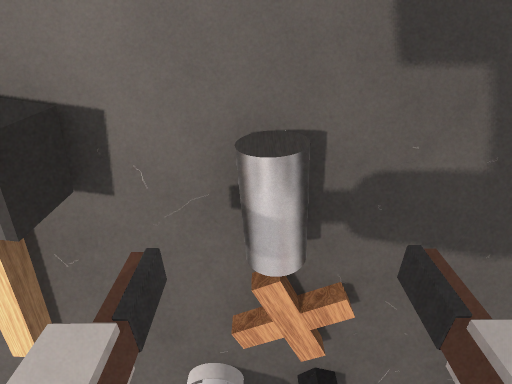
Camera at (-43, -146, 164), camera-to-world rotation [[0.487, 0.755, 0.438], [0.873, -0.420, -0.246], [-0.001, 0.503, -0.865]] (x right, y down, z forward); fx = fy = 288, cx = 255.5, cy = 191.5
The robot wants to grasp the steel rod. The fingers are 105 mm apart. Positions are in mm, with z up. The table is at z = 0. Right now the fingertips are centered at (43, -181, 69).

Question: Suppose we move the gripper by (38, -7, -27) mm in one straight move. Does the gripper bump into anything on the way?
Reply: No
